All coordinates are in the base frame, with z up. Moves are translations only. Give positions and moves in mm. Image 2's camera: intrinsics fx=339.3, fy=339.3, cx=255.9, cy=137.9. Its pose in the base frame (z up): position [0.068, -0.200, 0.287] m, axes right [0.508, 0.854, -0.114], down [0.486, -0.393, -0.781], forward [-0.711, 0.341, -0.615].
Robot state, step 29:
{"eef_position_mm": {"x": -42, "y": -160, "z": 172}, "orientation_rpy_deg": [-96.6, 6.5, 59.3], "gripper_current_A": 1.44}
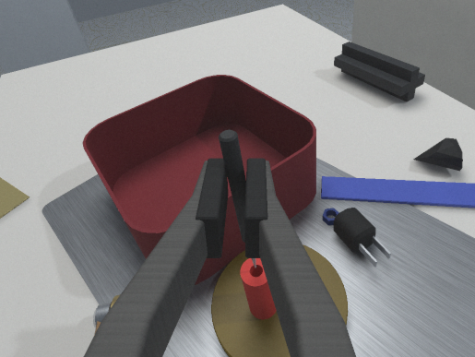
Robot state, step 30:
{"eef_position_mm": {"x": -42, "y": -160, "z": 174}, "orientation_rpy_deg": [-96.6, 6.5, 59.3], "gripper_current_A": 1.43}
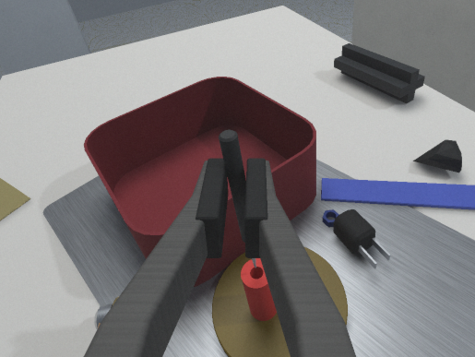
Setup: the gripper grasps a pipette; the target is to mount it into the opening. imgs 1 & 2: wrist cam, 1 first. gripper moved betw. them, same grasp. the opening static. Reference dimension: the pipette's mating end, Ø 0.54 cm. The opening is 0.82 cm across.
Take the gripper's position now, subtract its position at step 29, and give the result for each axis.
{"x": 0, "y": 0, "z": 2}

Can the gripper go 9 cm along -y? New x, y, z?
{"x": -42, "y": -250, "z": 174}

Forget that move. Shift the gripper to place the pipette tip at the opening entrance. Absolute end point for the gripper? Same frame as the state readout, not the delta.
{"x": -42, "y": -160, "z": 168}
